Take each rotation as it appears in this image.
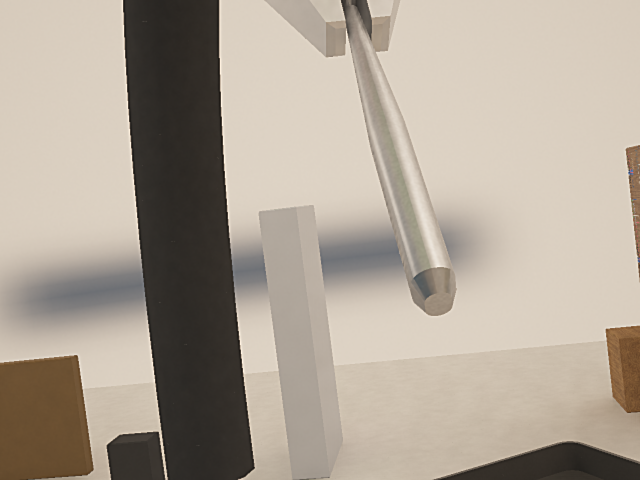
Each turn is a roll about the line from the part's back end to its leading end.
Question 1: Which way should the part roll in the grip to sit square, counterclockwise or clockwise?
clockwise

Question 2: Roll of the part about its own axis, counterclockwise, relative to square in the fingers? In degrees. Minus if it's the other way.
10.4
